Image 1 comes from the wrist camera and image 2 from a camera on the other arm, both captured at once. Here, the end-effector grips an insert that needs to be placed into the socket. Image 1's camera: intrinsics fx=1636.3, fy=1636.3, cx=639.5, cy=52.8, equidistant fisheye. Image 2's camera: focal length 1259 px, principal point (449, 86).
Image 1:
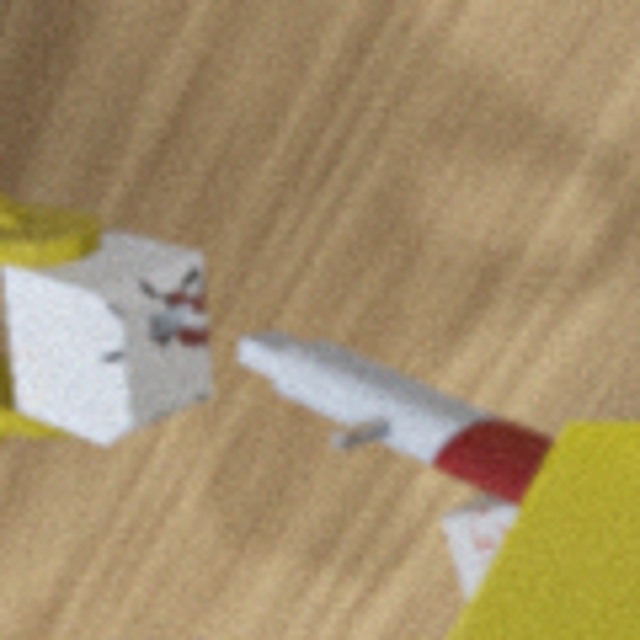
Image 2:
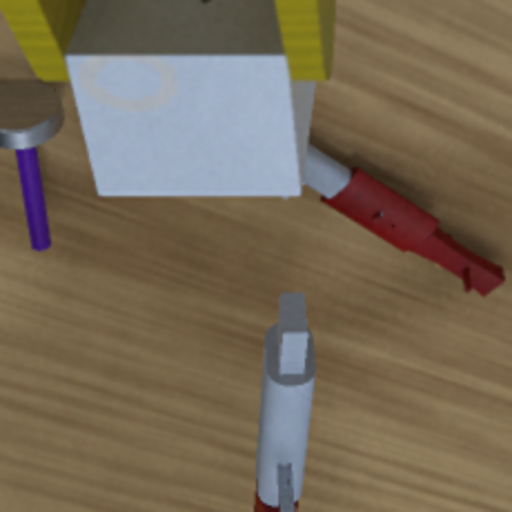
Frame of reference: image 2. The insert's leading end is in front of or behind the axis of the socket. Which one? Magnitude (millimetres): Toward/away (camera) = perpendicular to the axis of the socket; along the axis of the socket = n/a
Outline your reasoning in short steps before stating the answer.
Image 2: tip at (294, 312), socket at (253, 144)
Image 1: tip at (257, 344), socket at (169, 321)
Let g be the gap along the axis, d the offset away from image 2's camera, and s the offset to the right in image 2
s ≈ 1.7 mm
In image 2 it looks 15.8 mm out along the axis: 0.76 g - 0.65 d + 0.01 s = 15.8
In image 1 it looks 8.4 mm out along the axis: 0.71 g + 0.67 d - 0.2 s = 8.4
Solving: g = 16.7 mm, d = -4.7 mm
=> in front, 4.7 mm
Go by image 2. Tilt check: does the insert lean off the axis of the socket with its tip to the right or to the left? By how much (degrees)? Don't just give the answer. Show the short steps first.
Tip at (294, 312)
30 mm back along its center line: (276, 500)
If it were straight, that would be at (315, 500)
The difference has a component of 39.5 px to the left
At about 9.53 px/mm, that's 39.5 / 9.53 = 4.1 mm
Its tail end leans asin(4.1 / 30) = 8° that way, so its tip points to the right
=> right, 8°
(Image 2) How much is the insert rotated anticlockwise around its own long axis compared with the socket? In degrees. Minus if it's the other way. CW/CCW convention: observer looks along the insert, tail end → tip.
-9
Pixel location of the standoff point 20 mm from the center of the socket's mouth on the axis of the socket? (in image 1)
(316, 365)
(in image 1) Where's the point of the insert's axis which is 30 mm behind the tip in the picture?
(522, 465)
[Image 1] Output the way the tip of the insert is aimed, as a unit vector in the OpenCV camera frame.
[-0.85, -0.24, 0.48]
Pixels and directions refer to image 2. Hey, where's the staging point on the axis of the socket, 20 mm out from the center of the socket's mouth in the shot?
(273, 301)
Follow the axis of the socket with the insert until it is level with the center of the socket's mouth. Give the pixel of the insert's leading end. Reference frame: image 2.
(278, 178)
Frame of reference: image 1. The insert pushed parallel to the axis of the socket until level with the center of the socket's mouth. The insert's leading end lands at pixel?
(136, 308)
